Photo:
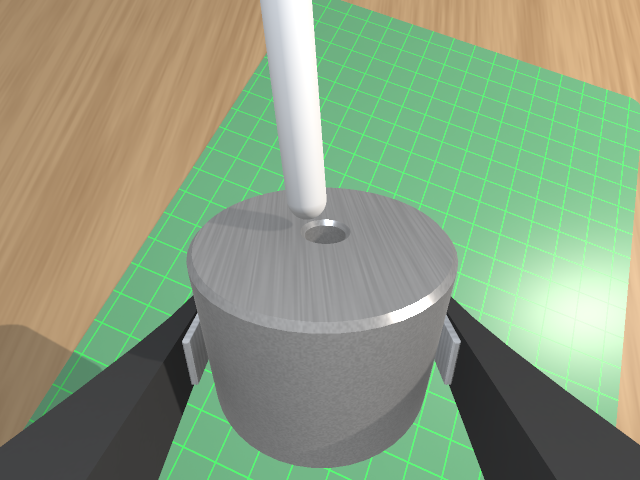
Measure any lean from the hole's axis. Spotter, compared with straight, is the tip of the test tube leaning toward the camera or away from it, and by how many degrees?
Toward the camera, 2°
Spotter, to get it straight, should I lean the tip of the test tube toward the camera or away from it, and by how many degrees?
Away from the camera, 2°
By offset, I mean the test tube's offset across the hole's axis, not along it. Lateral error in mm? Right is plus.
-3.6 mm
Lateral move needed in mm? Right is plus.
3.6 mm
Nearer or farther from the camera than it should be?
farther
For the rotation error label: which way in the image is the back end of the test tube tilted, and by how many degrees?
Left, 5°
